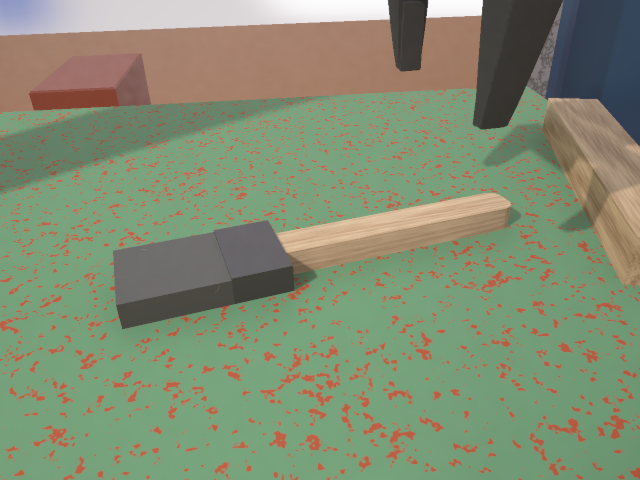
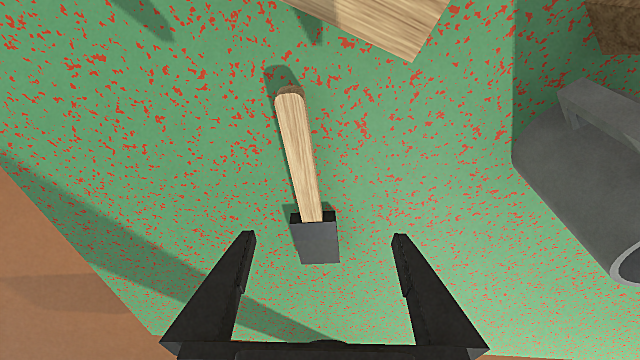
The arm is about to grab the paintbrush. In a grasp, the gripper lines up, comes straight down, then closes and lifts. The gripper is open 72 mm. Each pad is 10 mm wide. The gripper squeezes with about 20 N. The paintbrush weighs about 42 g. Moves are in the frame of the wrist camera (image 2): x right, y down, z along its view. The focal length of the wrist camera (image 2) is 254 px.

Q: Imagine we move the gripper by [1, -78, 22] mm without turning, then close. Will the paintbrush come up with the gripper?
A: Yes.
